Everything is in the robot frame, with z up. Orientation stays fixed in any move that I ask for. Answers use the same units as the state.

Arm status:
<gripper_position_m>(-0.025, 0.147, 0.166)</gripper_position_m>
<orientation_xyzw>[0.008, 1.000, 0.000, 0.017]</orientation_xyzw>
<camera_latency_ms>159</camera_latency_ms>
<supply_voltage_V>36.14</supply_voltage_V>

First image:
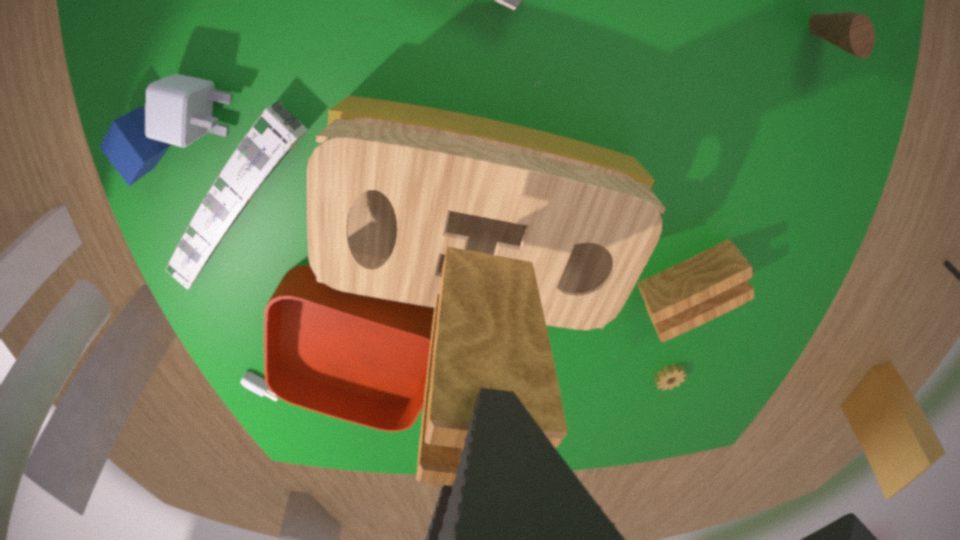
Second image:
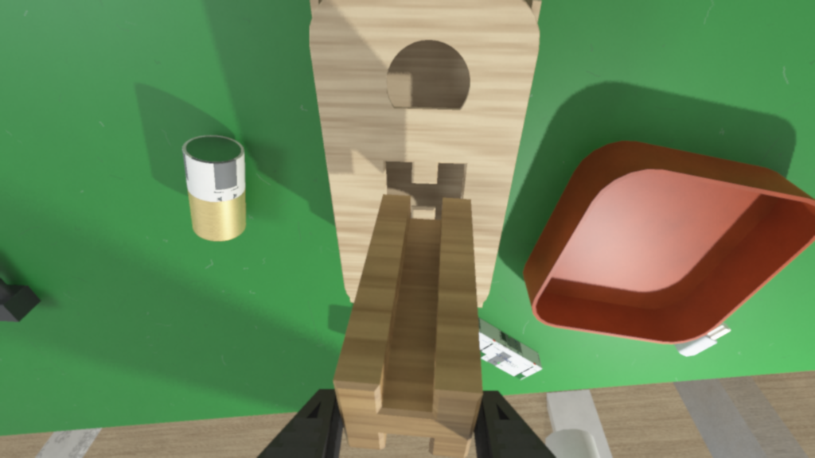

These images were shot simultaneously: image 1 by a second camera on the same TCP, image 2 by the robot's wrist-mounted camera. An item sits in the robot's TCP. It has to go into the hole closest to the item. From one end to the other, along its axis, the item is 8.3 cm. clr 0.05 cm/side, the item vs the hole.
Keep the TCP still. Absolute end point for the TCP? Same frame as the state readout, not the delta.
(-0.025, 0.147, 0.166)

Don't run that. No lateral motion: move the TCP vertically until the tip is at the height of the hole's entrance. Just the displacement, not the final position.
(0.000, 0.000, -0.026)
